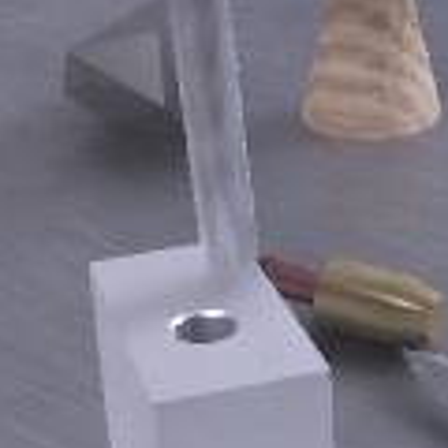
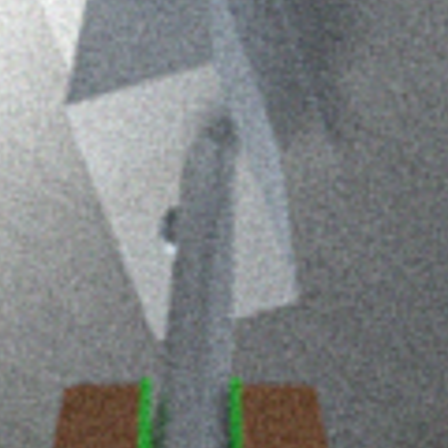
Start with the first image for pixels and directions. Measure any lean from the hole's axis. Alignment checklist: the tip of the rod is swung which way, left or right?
right
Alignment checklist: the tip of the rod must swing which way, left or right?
left
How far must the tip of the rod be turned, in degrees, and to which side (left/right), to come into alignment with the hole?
3 degrees, left
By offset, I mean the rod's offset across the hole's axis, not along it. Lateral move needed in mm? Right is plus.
-3.6 mm
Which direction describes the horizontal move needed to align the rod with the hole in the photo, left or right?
Left
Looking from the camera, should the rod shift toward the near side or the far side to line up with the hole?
Near side
